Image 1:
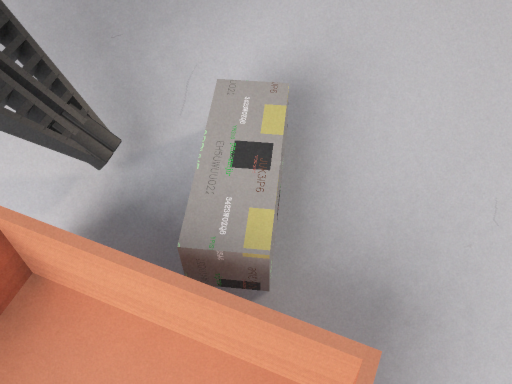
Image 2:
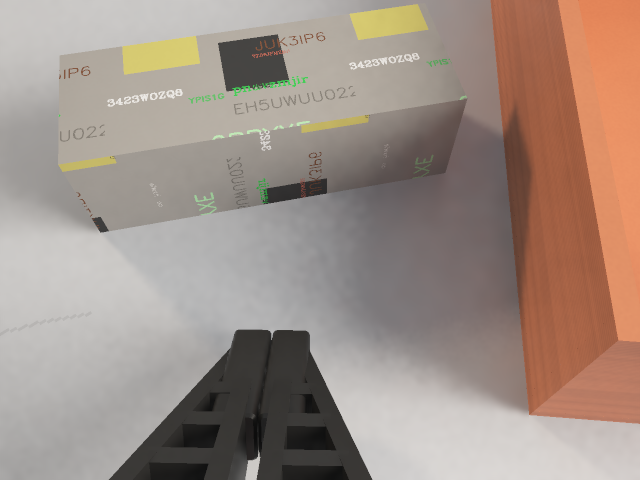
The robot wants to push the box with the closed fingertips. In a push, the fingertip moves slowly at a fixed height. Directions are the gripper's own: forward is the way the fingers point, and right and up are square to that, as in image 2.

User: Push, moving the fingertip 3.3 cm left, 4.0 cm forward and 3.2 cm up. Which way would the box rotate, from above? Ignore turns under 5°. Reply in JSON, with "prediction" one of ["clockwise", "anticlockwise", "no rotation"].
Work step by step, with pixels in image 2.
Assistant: The push goes from [272, 349] to [143, 139].
In image 2, it goes mostly up.
The center of mass is at [263, 117]. Projected to the push's height, it's at [263, 122].
The push's line passes left of the center of mass.
Pushing up, left of the center of mass, turns it clockwise.
Answer: {"prediction": "clockwise"}

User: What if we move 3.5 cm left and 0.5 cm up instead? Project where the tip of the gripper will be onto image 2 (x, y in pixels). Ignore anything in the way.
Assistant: [88, 324]

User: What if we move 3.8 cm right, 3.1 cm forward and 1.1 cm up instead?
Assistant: [447, 240]

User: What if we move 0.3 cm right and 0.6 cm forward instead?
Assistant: [291, 334]
